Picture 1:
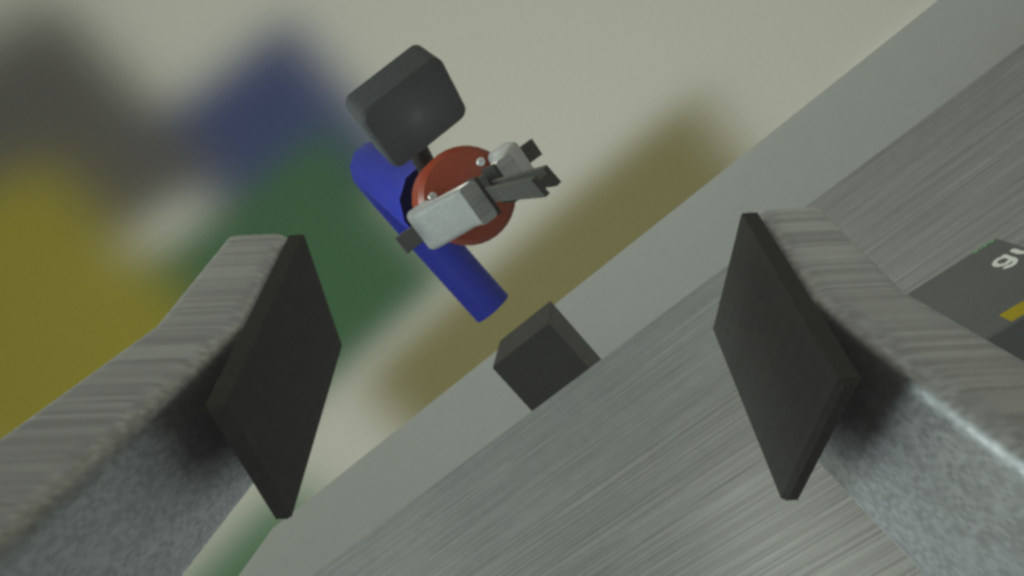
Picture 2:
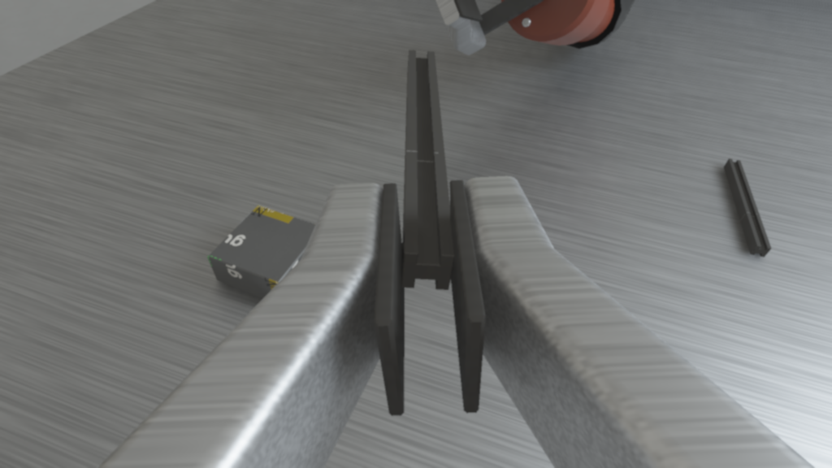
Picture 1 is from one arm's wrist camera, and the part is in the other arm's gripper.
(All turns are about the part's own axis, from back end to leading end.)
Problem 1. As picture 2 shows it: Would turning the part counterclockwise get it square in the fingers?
Yes

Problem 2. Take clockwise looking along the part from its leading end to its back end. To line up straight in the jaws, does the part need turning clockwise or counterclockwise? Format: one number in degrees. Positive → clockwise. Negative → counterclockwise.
7

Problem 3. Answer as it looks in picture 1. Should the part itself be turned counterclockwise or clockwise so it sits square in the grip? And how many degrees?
Clockwise, 7°
